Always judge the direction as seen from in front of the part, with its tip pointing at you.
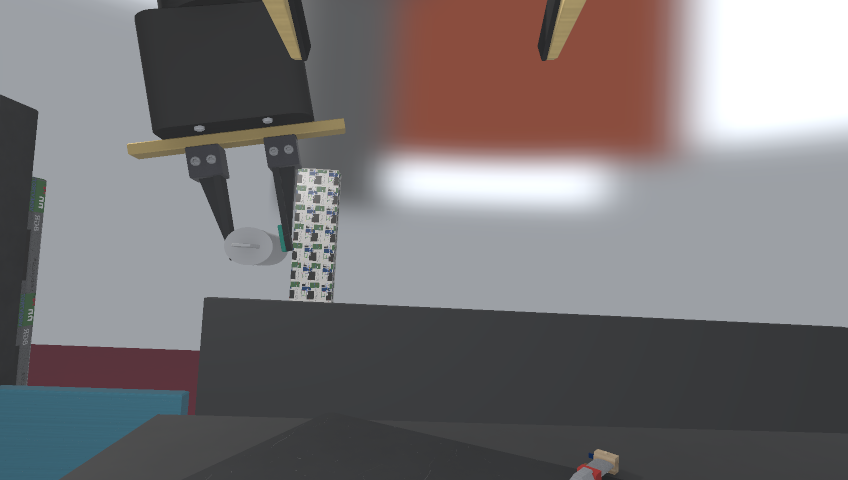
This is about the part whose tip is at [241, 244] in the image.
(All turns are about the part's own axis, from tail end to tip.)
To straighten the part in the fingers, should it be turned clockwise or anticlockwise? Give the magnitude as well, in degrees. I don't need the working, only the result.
13 degrees anticlockwise
